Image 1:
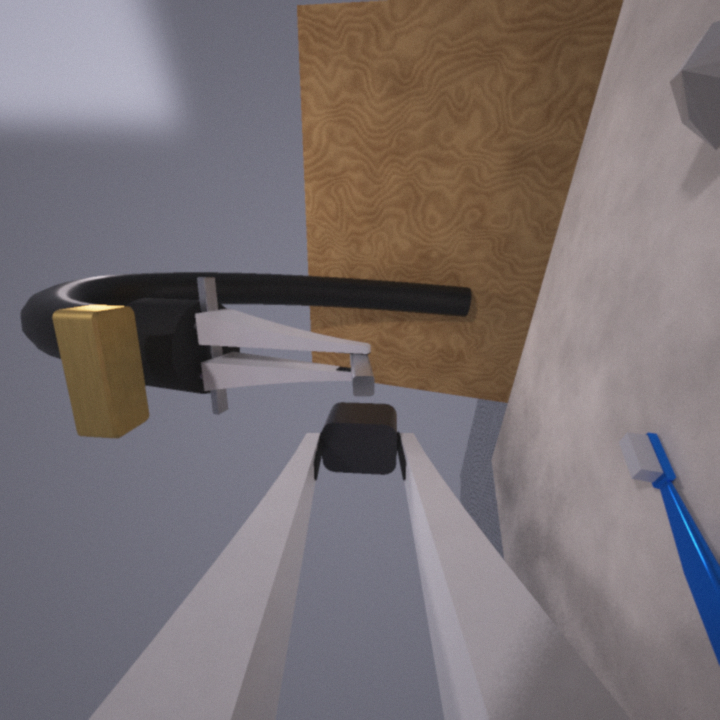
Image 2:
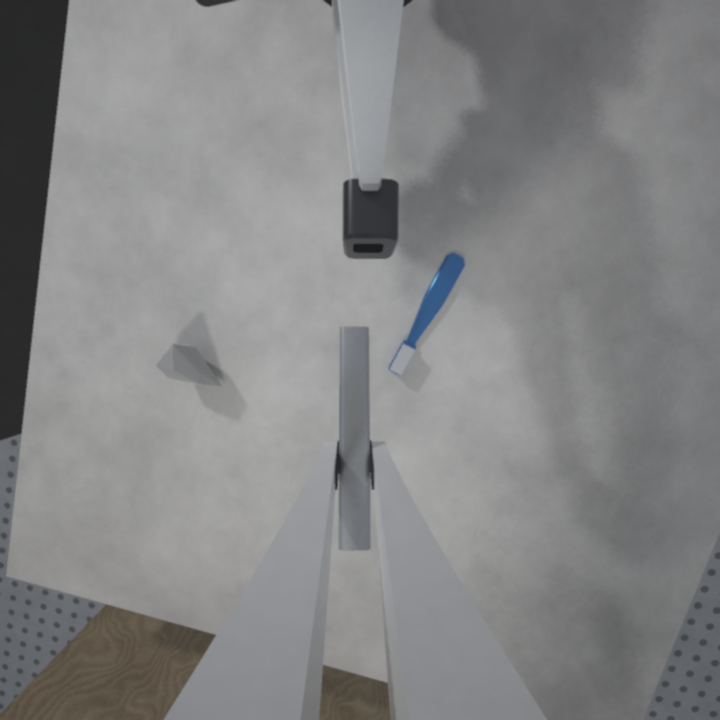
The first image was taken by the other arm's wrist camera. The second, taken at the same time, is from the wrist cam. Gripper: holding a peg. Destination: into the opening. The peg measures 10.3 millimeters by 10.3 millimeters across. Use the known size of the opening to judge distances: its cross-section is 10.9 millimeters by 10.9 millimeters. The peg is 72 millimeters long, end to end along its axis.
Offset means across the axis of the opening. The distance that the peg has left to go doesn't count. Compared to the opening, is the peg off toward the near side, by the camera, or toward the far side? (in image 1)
Toward the near side, 4.4 mm.
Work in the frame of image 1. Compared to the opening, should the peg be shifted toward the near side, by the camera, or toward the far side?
Toward the far side, 4.4 mm.
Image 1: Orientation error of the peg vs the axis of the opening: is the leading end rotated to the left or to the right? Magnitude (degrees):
7.7 degrees right
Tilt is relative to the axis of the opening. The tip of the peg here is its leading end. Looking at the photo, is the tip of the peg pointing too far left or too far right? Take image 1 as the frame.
It's pointing too far right.
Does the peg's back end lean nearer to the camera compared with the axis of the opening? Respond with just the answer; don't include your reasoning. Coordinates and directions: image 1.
no
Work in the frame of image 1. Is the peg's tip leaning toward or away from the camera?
It's leaning toward the camera.
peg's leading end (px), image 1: (363, 386)
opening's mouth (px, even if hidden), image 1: (360, 422)
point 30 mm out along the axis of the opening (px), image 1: (365, 395)
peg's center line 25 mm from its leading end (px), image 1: (361, 370)
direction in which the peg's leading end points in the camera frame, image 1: [0.05, 0.26, -0.96]
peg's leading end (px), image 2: (354, 329)
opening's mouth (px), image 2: (368, 248)
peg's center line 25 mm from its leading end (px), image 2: (354, 400)
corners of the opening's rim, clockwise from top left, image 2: (352, 243), (384, 243), (382, 253), (353, 252)
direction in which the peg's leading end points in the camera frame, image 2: [0.00, -0.99, 0.14]
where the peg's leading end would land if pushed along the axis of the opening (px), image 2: (354, 247)
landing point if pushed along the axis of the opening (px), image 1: (357, 411)
